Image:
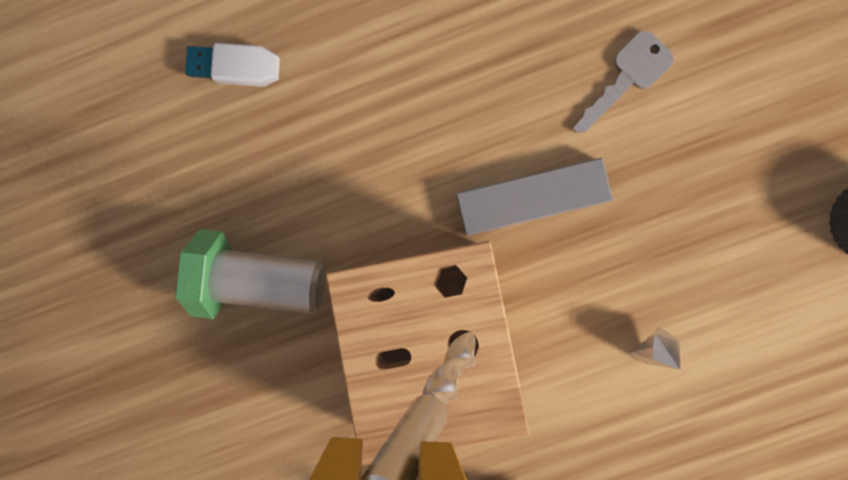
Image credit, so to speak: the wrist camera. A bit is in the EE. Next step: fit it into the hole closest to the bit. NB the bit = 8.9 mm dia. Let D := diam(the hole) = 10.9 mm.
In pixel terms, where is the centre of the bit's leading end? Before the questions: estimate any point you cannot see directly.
(468, 345)
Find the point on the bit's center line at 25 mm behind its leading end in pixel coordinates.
(449, 378)
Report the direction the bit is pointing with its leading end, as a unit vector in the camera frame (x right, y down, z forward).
[0.26, -0.18, 0.95]
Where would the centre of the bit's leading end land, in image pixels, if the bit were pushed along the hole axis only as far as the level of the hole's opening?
(469, 337)
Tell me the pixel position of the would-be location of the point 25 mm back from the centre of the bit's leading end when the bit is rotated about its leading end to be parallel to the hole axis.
(467, 354)
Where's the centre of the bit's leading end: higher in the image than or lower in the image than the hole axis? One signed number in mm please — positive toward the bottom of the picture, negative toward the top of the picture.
-3
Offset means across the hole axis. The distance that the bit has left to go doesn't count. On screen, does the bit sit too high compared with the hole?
Yes
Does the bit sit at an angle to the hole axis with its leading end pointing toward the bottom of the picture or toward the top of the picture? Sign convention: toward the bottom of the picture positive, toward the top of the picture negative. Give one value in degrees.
-15
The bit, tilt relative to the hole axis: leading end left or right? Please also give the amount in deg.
11° right
